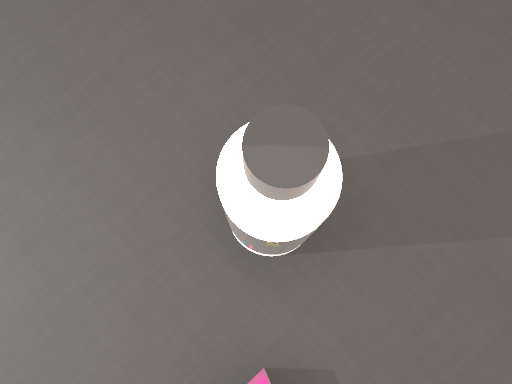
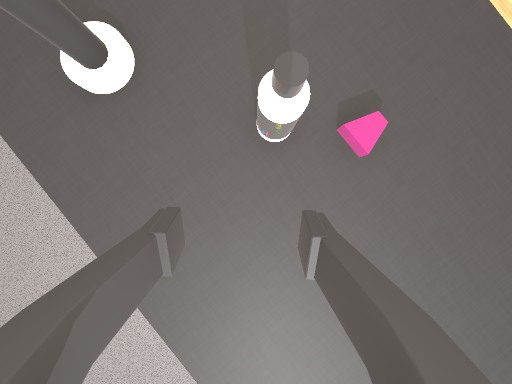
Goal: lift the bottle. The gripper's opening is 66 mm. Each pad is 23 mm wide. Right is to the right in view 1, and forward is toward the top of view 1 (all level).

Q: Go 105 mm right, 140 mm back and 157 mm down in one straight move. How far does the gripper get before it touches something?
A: All the way
